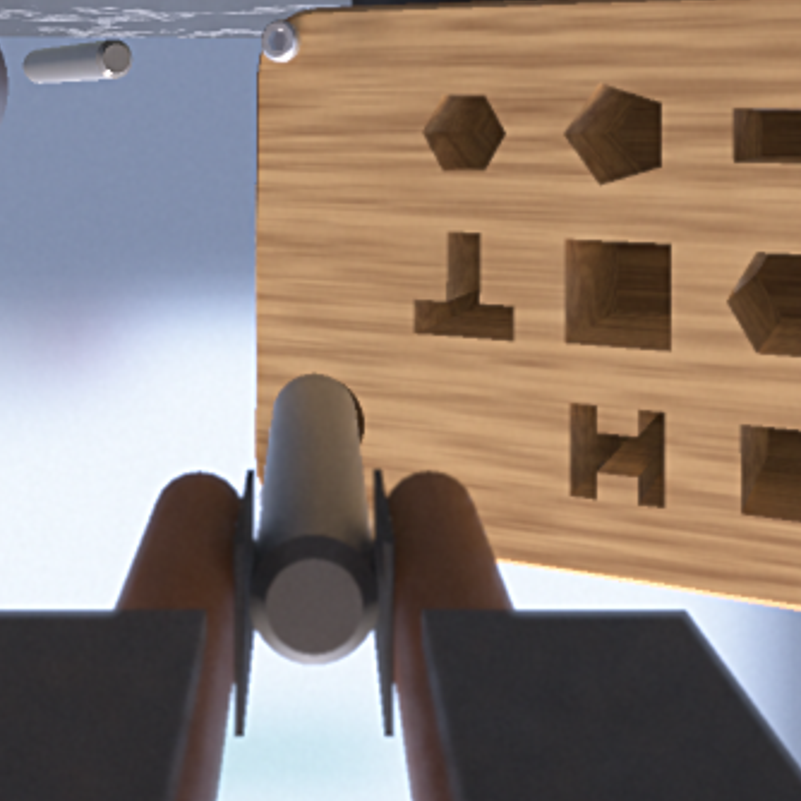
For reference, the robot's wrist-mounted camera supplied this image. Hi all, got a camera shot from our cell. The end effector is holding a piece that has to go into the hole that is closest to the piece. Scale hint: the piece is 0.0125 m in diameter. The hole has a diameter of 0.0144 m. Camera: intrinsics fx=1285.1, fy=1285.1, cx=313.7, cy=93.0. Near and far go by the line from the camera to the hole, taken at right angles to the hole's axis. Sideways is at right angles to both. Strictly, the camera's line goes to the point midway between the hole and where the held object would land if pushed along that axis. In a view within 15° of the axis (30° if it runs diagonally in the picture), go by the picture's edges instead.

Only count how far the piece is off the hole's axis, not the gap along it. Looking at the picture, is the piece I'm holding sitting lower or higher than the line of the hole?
higher

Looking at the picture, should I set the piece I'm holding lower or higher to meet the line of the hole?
lower

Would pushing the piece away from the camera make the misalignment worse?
No

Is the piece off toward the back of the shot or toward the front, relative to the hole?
Toward the front

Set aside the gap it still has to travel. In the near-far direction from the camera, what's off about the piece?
It's too near the camera.

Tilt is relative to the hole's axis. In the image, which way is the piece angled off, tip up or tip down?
Tip up

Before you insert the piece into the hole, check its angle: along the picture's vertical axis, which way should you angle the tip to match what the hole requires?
Down

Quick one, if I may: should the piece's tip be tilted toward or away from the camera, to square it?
Toward

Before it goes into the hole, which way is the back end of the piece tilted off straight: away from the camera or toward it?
The back end is tilted 22.1° toward the camera.
